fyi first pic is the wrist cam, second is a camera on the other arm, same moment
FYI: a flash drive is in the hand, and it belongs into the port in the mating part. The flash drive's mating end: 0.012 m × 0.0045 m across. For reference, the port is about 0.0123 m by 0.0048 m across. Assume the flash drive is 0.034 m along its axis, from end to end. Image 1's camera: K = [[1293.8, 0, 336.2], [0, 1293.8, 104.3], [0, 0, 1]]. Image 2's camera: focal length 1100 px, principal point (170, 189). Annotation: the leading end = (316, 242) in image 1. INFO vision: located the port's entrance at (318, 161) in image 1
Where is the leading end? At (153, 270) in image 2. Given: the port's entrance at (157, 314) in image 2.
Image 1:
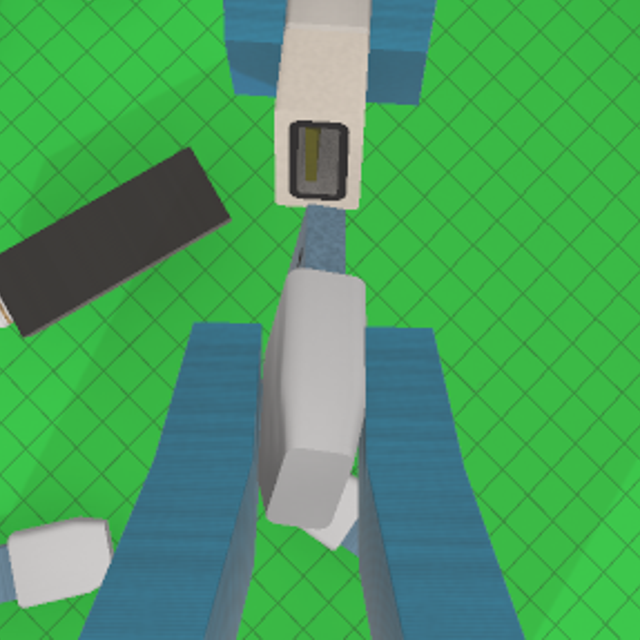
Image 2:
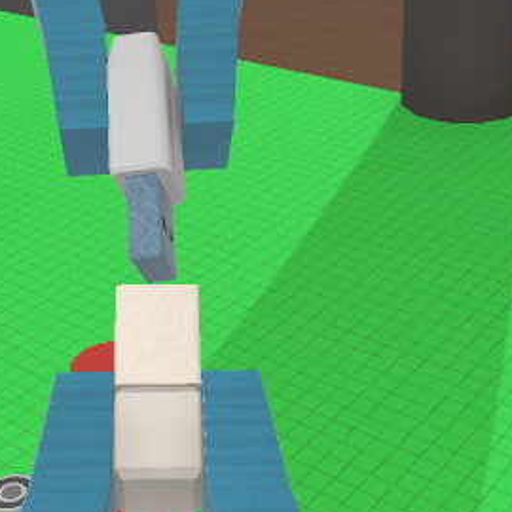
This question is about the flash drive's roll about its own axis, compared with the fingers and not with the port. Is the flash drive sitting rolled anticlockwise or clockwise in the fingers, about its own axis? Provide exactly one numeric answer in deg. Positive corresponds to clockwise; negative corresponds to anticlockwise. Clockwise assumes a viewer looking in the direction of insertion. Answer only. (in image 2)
11
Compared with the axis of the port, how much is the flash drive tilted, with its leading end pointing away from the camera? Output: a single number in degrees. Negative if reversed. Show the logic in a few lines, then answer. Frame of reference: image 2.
Leading end at (153, 270)
30 mm back along its center line: (142, 75)
If it were straight, that would be at (152, 93)
The difference has a component of 20.5 px nearer to the camera
At about 3.98 px/mm, that's 20.5 / 3.98 = 5.2 mm
Its tail end leans asin(5.2 / 30) = 10° that way, so its leading end points further from the camera
So: 10
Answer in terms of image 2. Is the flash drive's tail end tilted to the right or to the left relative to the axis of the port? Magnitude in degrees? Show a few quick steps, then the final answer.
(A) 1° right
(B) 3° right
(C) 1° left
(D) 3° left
Leading end at (153, 270)
30 mm back along its center line: (142, 75)
If it were straight, that would be at (152, 93)
The difference has a component of 9.3 px to the left
At about 6.66 px/mm, that's 9.3 / 6.66 = 1.4 mm
Its tail end leans asin(1.4 / 30) = 3° that way, so its leading end points to the right
So: D
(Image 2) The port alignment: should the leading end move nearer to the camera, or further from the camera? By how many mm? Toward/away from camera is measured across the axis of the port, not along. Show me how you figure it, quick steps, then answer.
Image 2: leading end at (153, 270), port at (157, 314)
Image 1: leading end at (316, 242), port at (318, 161)
Let g be the gap along the axis, d the offset away from image 2's camera, and s the offset to the right in image 2
s ≈ -0.4 mm
In image 2 it looks 6.1 mm out along the axis: 0.91 g - 0.42 d = 6.1
In image 1 it looks 9.3 mm out along the axis: 0.77 g + 0.63 d + 0.03 s = 9.3
Solving: g = 8.6 mm, d = 4.2 mm
So: nearer, 4.2 mm
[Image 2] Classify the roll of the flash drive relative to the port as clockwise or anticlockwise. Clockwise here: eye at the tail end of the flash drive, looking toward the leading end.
clockwise
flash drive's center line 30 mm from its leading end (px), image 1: (309, 456)
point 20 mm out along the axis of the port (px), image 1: (305, 304)
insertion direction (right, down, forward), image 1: [0.06, -0.74, 0.67]
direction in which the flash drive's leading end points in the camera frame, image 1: [0.01, -0.62, 0.79]
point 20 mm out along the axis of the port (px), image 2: (155, 184)
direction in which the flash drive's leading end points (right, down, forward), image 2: [0.06, 0.93, -0.36]
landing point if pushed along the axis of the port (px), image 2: (154, 327)
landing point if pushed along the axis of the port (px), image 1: (321, 183)
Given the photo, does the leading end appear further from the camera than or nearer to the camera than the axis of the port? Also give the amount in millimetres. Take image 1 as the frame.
further, 4.1 mm
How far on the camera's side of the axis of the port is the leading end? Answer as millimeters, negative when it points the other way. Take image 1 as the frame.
-4.1
